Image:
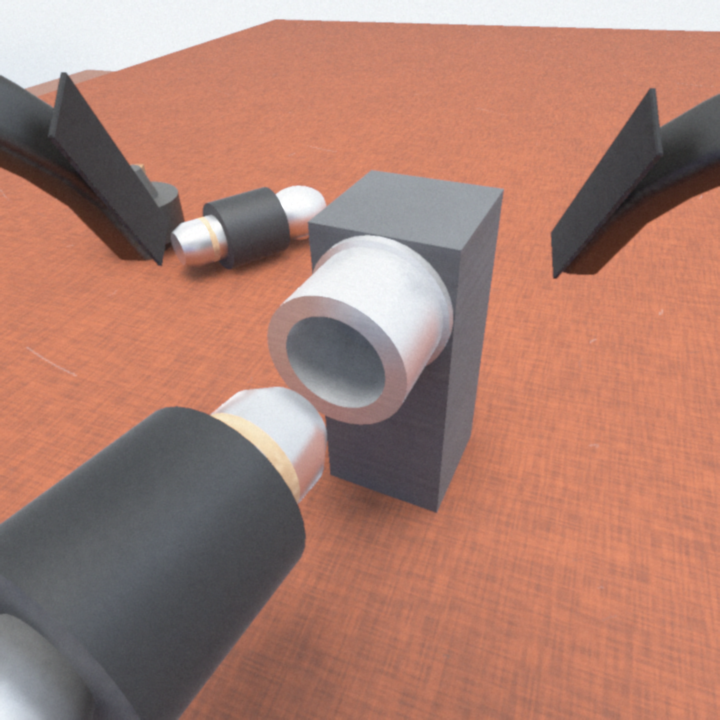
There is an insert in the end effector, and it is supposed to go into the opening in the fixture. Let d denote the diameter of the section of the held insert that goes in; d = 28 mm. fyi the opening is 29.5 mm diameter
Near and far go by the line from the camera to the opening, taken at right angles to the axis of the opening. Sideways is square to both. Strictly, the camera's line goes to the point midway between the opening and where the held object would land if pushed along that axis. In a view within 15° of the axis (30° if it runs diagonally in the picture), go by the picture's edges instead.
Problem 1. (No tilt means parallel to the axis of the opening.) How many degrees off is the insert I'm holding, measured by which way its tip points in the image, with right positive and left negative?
5.7°
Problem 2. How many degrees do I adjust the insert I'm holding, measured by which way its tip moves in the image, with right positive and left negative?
-5.7°
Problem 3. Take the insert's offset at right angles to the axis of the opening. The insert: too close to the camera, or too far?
Too far
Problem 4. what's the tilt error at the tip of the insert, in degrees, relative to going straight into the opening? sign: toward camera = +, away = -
-3.1°
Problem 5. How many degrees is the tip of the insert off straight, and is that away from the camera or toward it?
3.1°, away from the camera
